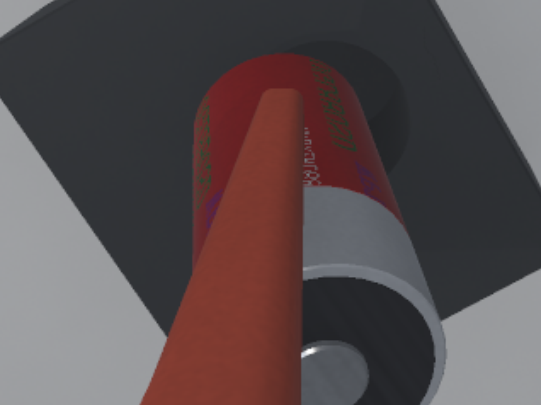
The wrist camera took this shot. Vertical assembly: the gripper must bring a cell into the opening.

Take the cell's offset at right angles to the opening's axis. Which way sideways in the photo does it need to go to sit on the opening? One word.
right
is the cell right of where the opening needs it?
no
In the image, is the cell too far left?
Yes
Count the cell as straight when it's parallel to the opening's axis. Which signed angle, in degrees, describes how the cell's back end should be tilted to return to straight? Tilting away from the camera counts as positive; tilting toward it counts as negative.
-7°
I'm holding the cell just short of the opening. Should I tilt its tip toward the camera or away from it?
Away from the camera.
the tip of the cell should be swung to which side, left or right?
right
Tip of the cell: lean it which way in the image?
Right
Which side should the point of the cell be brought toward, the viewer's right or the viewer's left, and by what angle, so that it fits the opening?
The viewer's right, 9°
